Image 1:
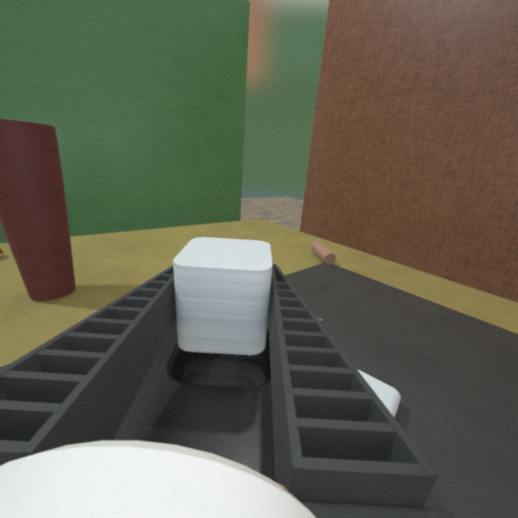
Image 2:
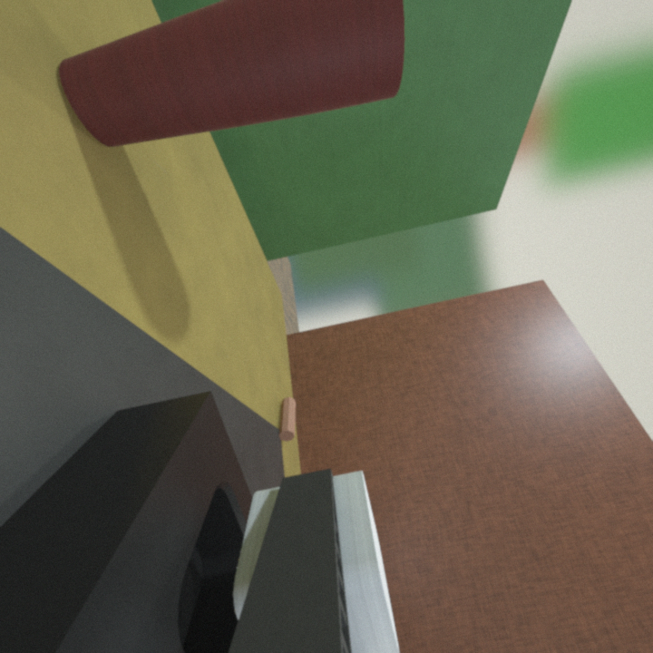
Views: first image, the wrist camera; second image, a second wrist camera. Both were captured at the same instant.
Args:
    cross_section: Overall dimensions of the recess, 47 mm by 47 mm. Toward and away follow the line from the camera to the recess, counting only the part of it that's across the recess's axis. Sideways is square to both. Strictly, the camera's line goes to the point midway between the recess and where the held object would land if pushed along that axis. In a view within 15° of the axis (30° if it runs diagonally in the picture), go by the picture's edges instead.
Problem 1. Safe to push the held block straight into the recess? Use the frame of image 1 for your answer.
Yes. It's lined up and straight, so guide it straight in.
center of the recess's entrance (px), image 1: (225, 346)
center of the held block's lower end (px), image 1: (225, 326)
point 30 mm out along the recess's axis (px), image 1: (226, 295)
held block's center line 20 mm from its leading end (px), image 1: (226, 290)
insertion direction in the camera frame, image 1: [-0.07, 0.93, 0.35]
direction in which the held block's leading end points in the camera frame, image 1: [-0.06, 0.93, 0.35]
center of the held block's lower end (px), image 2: (262, 573)
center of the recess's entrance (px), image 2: (227, 580)
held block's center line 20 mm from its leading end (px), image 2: (319, 562)
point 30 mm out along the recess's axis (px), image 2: (312, 564)
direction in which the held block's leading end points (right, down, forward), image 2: [-0.98, 0.21, 0.05]
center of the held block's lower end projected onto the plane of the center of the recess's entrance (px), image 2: (227, 579)
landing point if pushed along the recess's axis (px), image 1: (225, 346)
